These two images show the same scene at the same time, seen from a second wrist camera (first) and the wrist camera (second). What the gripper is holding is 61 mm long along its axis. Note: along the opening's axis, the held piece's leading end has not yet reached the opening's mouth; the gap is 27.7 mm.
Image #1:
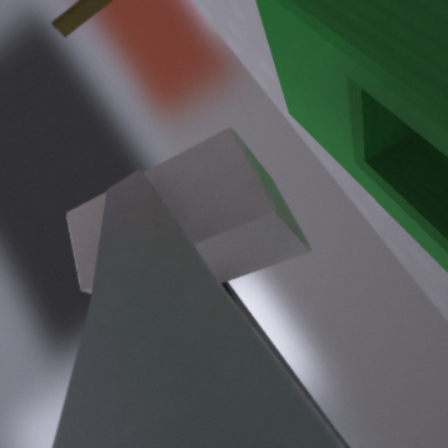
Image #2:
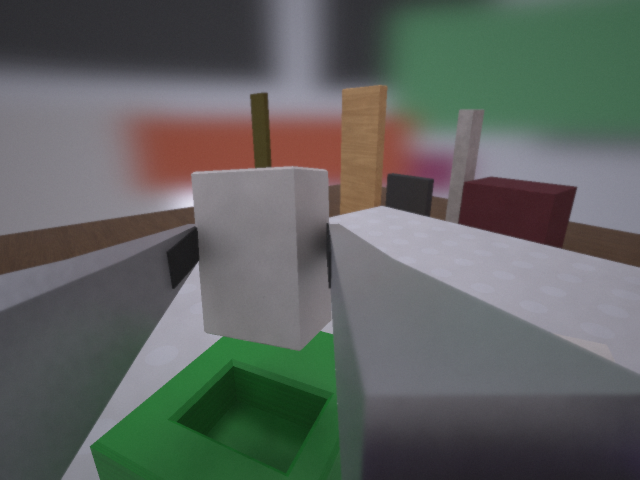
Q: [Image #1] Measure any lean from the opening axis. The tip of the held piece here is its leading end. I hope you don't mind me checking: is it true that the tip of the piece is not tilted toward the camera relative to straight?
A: No
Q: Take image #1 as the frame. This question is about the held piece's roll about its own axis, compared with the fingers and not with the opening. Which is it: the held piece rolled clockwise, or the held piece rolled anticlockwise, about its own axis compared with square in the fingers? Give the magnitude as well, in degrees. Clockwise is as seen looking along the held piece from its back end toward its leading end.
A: Clockwise, 24.2 degrees
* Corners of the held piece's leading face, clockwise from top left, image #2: [207, 333], [247, 310], [328, 322], [299, 351]
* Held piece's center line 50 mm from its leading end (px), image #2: [263, 200]
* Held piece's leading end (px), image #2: [269, 327]
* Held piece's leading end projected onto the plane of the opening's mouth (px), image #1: [366, 138]
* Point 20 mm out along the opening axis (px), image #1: [330, 213]
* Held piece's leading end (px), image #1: [274, 191]
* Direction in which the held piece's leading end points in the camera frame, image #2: [0.03, 0.99, 0.15]
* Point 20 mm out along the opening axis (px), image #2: [250, 363]
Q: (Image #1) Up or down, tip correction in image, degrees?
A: Up 6.6°
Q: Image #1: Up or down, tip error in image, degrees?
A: Down 6.6°
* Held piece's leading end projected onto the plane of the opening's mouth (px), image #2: [273, 383]
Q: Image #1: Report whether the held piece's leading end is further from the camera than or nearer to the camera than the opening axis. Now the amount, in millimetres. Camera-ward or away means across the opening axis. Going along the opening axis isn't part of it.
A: Further, 4.0 mm
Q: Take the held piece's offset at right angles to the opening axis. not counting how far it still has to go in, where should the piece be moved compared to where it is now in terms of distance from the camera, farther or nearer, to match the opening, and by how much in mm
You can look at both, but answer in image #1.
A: nearer, 4.0 mm
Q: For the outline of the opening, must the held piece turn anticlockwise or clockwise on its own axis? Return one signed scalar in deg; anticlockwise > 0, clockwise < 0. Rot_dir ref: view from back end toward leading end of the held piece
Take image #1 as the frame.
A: -1.0
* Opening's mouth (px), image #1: [404, 174]
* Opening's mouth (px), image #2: [254, 406]
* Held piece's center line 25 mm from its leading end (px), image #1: [197, 224]
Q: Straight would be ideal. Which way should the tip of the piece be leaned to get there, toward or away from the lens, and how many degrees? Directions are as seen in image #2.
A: Away from the lens, 10.6°
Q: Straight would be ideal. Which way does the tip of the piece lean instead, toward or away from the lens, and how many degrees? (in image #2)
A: Toward the lens, 10.6°
